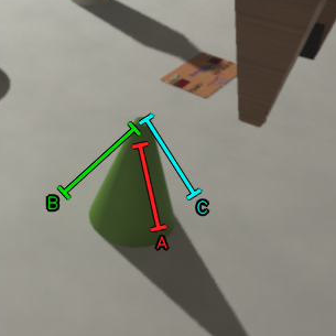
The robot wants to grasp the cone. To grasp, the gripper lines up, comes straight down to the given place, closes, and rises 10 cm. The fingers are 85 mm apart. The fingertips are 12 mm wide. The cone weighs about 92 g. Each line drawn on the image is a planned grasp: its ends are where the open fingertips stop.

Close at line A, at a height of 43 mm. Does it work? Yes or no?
Yes
